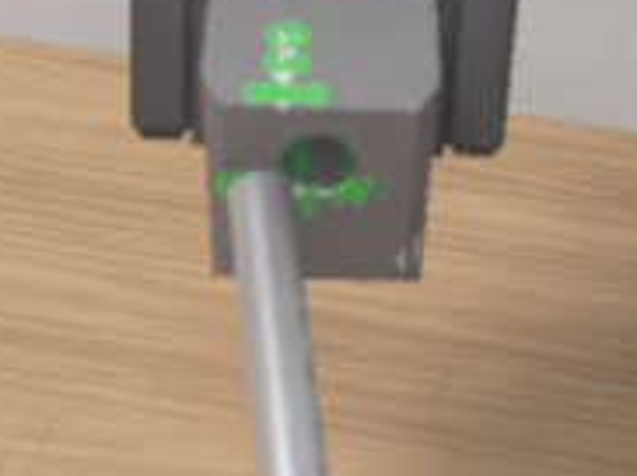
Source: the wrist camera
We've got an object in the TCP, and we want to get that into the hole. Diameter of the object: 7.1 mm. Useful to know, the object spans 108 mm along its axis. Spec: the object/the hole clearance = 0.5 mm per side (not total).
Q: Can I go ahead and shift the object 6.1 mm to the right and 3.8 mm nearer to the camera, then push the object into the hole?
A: No. Tilt the object's rear end 7° to the left and 7° nearer to the camera, pivoting on its tip. Then make that move, and slide it straight in.
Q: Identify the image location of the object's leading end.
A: (260, 192)
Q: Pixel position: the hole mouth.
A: (318, 164)
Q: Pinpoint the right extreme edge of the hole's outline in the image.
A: (355, 167)
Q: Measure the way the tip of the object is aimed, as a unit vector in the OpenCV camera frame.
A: [-0.12, -0.87, 0.48]
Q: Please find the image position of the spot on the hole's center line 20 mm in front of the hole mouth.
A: (314, 302)
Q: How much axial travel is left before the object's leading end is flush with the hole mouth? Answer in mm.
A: 0.8 mm
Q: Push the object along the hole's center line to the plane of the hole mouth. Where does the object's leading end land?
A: (261, 187)
